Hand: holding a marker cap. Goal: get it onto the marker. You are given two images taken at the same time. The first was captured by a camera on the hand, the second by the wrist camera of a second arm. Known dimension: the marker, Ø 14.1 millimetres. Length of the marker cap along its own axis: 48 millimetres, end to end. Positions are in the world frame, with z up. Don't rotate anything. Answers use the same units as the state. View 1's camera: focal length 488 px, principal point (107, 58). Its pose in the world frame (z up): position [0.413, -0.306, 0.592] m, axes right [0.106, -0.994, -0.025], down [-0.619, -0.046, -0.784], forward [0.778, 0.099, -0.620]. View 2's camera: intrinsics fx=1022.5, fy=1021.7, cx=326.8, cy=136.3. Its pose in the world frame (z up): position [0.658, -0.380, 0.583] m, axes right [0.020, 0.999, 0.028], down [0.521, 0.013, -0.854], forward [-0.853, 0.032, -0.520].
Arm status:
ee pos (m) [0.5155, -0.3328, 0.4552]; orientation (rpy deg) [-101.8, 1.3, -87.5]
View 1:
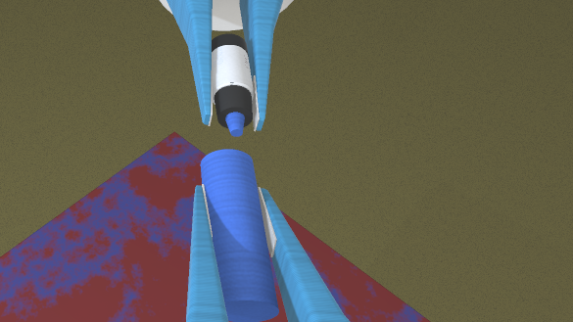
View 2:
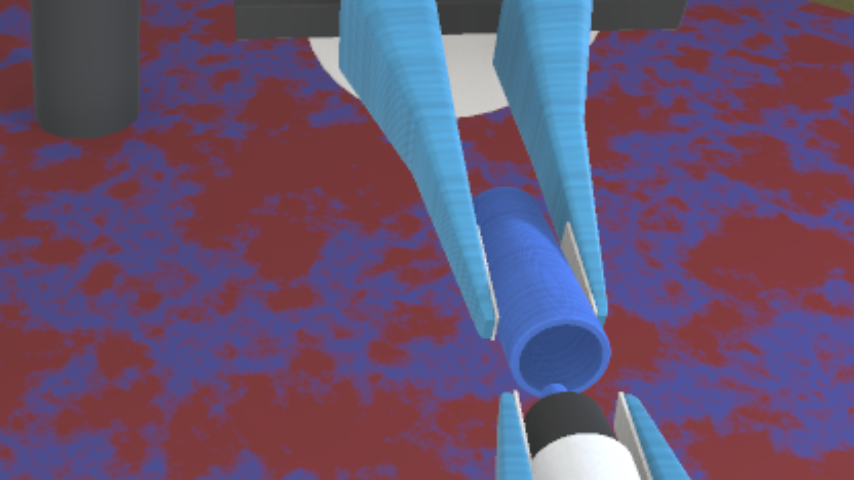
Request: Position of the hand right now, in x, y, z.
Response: [0.5155, -0.3328, 0.4552]
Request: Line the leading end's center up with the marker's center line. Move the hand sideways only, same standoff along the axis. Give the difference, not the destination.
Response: [-0.0002, -0.0042, 0.0025]
